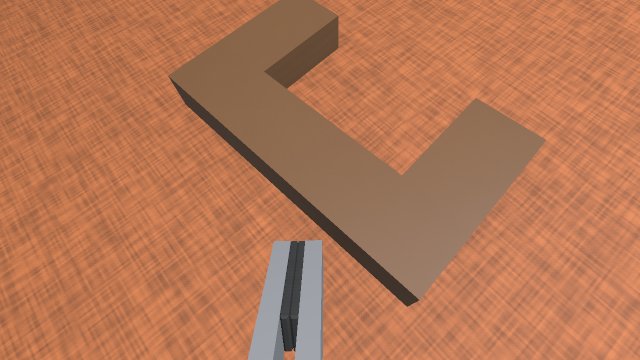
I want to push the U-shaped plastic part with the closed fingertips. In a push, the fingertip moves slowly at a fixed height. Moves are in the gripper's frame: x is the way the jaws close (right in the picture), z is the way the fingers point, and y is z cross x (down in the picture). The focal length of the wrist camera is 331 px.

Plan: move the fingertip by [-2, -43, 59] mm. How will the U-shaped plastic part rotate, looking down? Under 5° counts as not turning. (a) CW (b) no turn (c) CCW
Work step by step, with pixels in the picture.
The push goes from [299, 256] to [299, 76].
In the picture, it goes mostly up.
The center of mass is at [328, 130].
The push's line passes left of the center of mass.
Pushing up, left of the center of mass, turns it clockwise.
Answer: a
